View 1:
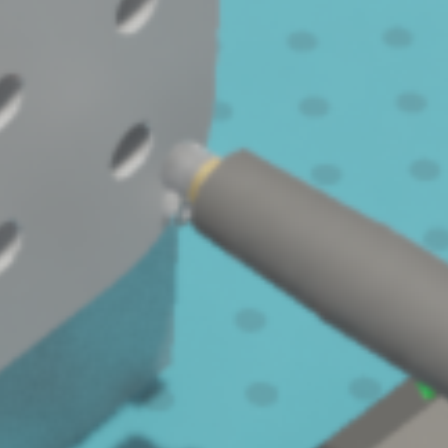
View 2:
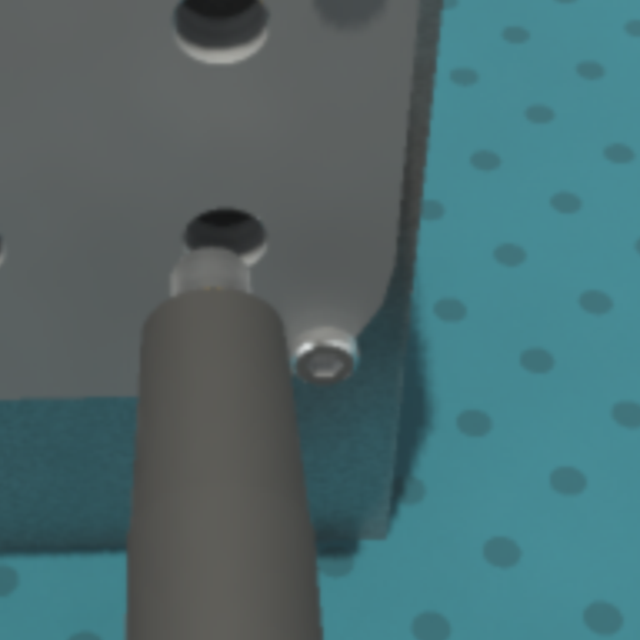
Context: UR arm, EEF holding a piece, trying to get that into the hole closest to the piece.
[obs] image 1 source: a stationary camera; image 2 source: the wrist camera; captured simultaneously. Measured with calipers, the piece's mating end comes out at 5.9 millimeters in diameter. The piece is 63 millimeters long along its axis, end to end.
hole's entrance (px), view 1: (132, 150)
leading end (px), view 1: (176, 163)
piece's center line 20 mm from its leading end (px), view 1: (320, 252)
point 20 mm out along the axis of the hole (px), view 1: (271, 238)
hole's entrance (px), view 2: (224, 240)
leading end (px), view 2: (211, 273)
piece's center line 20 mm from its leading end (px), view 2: (218, 486)
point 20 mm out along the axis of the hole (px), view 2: (231, 433)
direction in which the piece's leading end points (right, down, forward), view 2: [-0.03, -0.75, 0.66]
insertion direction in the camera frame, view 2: [-0.02, -0.75, 0.67]
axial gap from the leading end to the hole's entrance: 7.4 mm
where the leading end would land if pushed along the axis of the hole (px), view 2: (209, 207)
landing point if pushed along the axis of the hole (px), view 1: (125, 131)
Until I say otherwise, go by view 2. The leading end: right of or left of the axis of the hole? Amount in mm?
1.2 mm left
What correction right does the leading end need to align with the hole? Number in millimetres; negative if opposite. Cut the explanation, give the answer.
1.2
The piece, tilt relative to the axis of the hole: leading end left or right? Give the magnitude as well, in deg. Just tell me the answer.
0.5° left
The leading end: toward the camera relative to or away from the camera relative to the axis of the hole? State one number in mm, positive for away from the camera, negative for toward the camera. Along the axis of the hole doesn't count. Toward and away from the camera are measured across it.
-3.7
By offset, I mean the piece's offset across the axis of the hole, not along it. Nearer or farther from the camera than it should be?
nearer
